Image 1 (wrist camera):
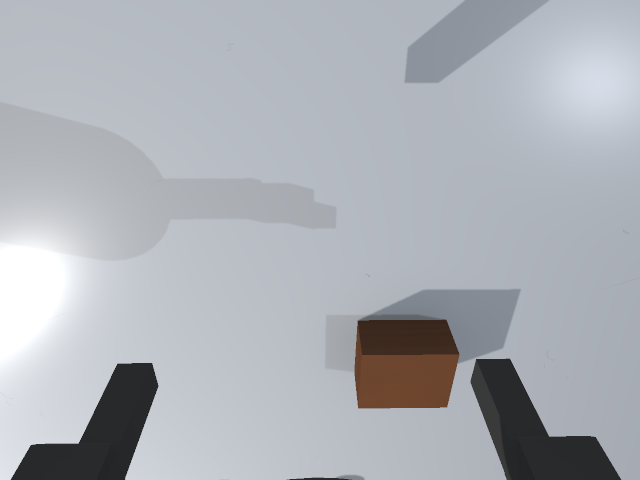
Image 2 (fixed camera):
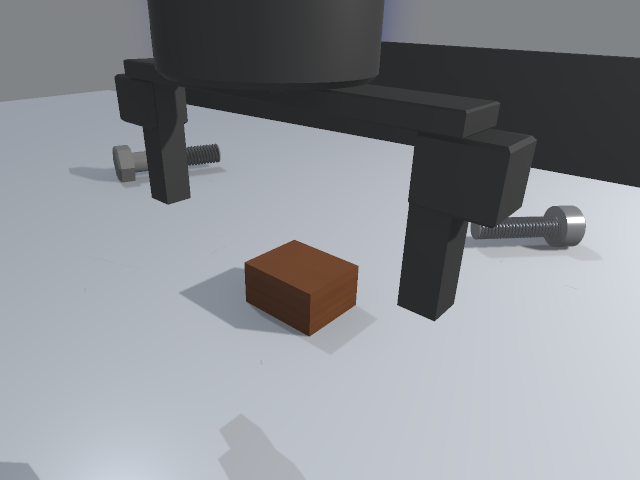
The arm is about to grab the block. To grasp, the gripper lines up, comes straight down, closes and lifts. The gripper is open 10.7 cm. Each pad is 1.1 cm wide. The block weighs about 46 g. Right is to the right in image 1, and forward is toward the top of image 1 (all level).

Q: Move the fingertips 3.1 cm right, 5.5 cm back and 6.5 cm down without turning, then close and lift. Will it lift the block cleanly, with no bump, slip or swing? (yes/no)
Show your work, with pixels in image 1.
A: Open fingertips: (271, 349) and (474, 347)
Their height above the table: 1.5 cm
Way in: clear.
The fingers overlap it by 1.0 cm from their tips.
Width at the pads: 4.9 cm
Once gripped, the pads press on it head-on.
Weight: about 46 g
Center of mass: (402, 364), 1.4 cm horizontally from the middle of where it's gripped
The pads can hold that.
Answer: yes

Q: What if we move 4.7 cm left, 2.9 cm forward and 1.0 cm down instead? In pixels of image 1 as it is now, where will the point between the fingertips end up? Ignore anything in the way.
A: (167, 287)

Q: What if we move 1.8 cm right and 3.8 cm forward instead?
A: (375, 282)
